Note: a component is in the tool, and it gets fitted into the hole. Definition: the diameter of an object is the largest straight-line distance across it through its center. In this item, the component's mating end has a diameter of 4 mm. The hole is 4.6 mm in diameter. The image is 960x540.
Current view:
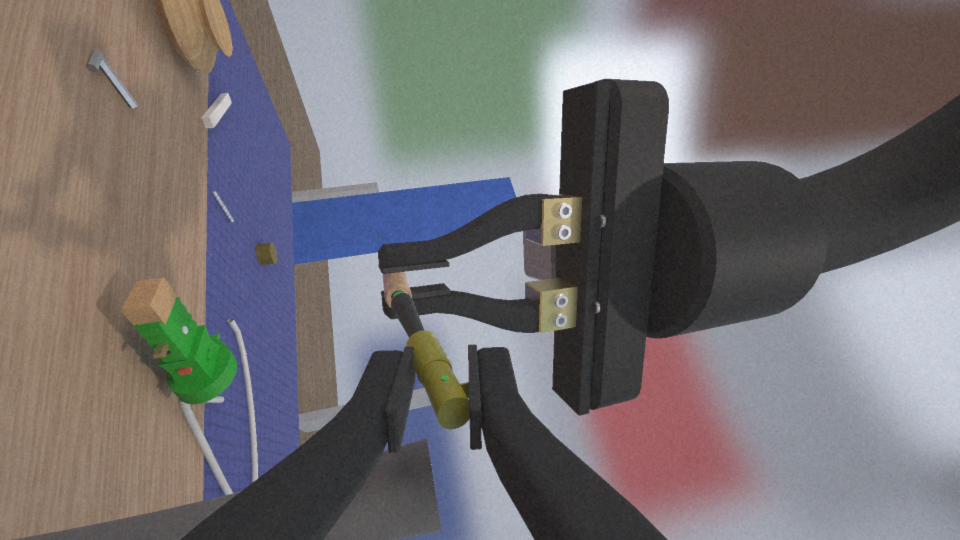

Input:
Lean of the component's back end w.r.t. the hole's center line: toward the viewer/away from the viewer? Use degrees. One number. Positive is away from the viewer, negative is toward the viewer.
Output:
3
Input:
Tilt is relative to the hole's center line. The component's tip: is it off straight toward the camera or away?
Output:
Toward, by 3°.
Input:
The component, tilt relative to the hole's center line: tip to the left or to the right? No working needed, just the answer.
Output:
Left
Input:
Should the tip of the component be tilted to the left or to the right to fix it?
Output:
The tip should be tilted to the right.
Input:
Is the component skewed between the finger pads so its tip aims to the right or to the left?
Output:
Left
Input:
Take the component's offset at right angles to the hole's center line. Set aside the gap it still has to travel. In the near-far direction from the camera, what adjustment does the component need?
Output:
Move it farther from the camera.
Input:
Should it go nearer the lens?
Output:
No
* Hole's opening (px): (398, 297)
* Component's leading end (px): (399, 297)
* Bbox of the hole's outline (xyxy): [390, 290, 406, 304]
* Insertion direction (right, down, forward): [-0.25, -0.25, 0.93]
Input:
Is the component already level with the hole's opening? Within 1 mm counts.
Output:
No
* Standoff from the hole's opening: 3.4 mm
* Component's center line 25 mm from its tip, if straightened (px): (406, 331)
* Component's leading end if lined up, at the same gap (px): (399, 301)
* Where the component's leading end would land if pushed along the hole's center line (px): (398, 294)
